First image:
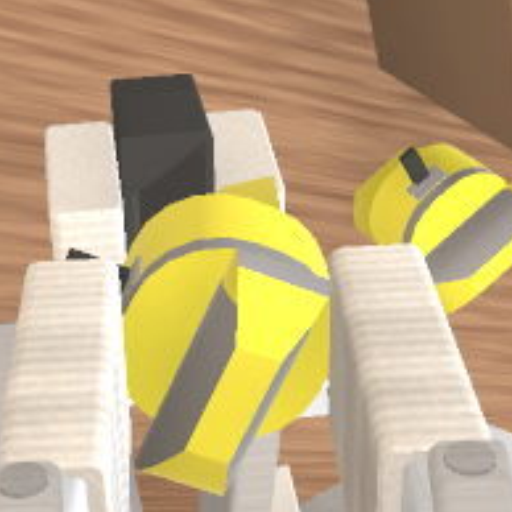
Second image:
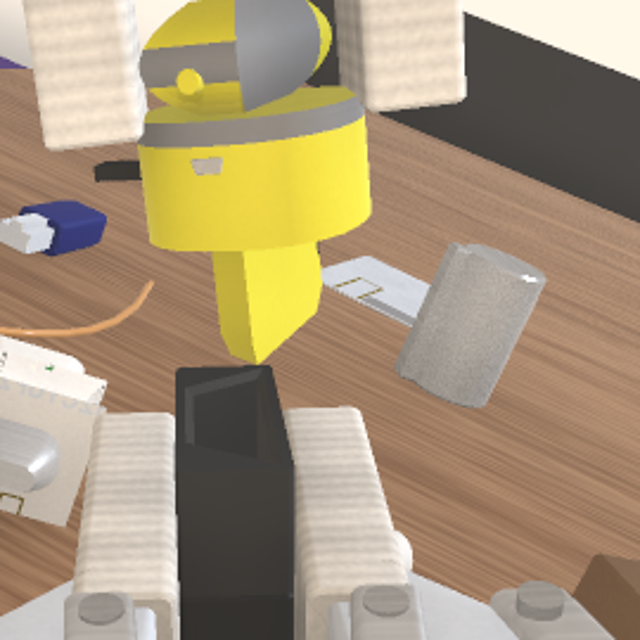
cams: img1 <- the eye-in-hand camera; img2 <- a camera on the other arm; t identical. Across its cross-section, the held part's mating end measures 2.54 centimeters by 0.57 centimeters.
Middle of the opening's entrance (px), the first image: (172, 252)
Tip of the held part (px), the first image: (216, 236)
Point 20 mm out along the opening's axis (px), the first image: (187, 322)
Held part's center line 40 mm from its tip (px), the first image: (231, 401)
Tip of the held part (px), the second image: (270, 336)
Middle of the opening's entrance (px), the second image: (228, 412)
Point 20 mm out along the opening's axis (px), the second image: (225, 253)
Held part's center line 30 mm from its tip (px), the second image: (247, 94)
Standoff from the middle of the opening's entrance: 7.8 mm
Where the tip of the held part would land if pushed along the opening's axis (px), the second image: (271, 395)
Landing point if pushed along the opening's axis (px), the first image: (209, 212)
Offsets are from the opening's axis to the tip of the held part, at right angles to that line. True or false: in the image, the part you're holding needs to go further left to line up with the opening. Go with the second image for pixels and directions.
True
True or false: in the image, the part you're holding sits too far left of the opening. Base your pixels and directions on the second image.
False
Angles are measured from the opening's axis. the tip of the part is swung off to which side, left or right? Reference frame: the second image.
right
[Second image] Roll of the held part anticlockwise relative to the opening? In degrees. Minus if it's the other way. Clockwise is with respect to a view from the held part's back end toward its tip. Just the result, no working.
-25
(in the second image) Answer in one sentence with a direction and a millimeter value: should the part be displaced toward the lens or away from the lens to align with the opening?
It should be displaced 6.3 mm toward the lens.
